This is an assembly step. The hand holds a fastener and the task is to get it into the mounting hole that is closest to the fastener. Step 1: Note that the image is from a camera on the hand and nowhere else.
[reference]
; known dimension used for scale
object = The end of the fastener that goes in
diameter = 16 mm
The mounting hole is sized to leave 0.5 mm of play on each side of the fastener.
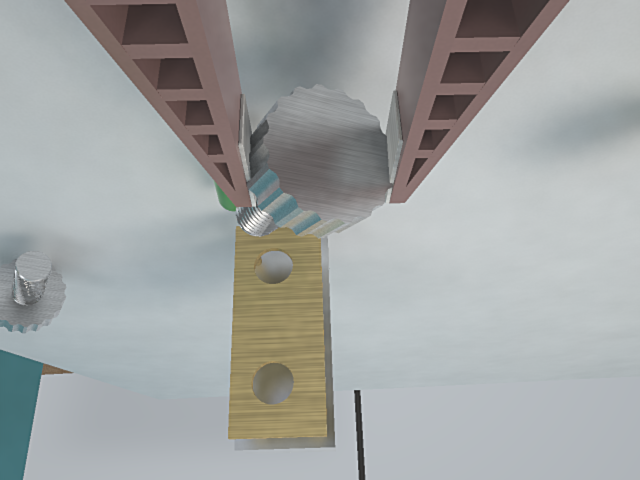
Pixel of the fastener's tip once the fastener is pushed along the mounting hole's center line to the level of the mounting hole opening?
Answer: (272, 266)
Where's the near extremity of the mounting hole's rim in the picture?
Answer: (279, 283)
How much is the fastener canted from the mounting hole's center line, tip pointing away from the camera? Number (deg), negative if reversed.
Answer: 17
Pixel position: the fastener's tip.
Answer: (256, 215)
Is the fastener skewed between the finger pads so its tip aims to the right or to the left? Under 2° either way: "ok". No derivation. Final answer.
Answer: left
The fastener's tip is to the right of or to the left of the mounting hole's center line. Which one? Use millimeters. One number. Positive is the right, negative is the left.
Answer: -0.4
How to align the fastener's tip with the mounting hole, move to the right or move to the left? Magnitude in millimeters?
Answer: 0.4 mm right
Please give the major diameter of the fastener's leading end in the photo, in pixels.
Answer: 41
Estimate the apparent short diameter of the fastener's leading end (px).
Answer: 37
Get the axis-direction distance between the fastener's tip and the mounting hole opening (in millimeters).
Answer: 49.5
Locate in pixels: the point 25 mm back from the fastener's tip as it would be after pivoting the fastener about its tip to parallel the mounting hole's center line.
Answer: (244, 180)
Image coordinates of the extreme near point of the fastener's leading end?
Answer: (260, 235)
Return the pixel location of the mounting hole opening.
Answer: (273, 265)
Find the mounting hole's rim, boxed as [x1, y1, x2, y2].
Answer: [254, 247, 292, 283]
